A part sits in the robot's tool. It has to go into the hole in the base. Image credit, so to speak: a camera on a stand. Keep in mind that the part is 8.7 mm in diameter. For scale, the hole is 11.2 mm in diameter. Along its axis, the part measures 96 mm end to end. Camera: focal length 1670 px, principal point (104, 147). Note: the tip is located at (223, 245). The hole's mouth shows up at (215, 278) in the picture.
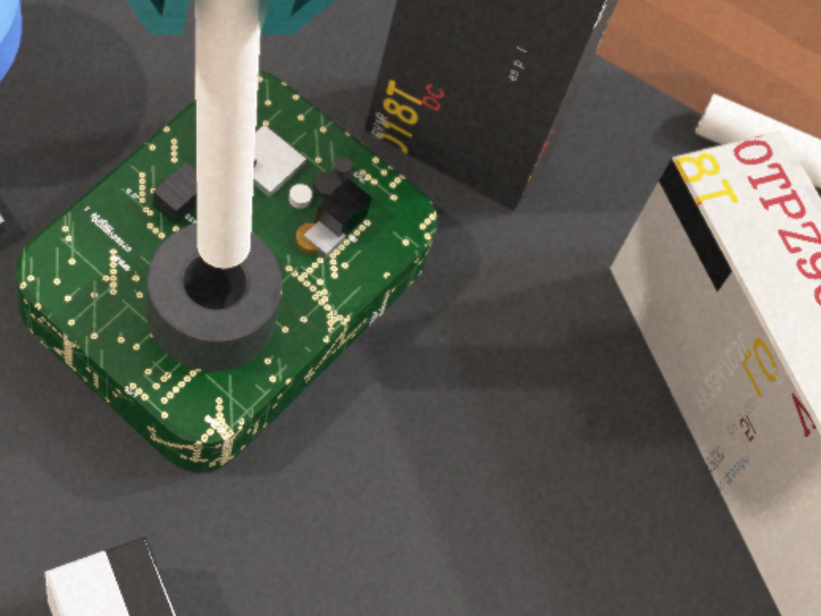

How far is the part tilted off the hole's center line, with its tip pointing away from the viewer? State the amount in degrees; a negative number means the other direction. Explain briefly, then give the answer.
Tip at (223, 245)
50 mm back along its center line: (226, 70)
If it were straight, that would be at (245, 75)
The difference has a component of 2.5 px away from the viewer
At about 5.89 px/mm, that's 2.5 / 5.89 = 0.4 mm
Its top leans asin(0.4 / 50) = 0° that way
Answer: 0
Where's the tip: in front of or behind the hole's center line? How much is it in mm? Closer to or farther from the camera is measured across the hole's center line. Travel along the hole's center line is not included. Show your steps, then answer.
Tip at (223, 245), hole at (215, 278)
Gap along the axis ≈ 19.4 mm
Pushed straight in, it lands at (216, 297)
Its miss has a component of 18.2 px toward the viewer
Scale that way ≈ 5.07 px/mm
Offset = 18.2 / 5.07 = 3.6 mm
Answer: in front, 3.6 mm
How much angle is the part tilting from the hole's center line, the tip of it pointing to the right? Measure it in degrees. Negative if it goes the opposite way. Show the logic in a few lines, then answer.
Tip at (223, 245)
50 mm back along its center line: (226, 70)
If it were straight, that would be at (245, 75)
The difference has a component of 19.4 px to the left
At about 7.16 px/mm, that's 19.4 / 7.16 = 2.7 mm
Its top leans asin(2.7 / 50) = 3° that way, so its tip points to the right
Answer: 3
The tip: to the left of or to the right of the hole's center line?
right
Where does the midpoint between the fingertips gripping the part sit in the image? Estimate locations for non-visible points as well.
(218, 1)
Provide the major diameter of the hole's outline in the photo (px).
63 px
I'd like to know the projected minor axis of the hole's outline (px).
56 px
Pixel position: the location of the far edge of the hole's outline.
(218, 251)
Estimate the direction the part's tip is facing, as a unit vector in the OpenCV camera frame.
[0.05, 0.54, 0.84]
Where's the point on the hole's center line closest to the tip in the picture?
(221, 225)
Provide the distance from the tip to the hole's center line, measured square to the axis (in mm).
3.7 mm
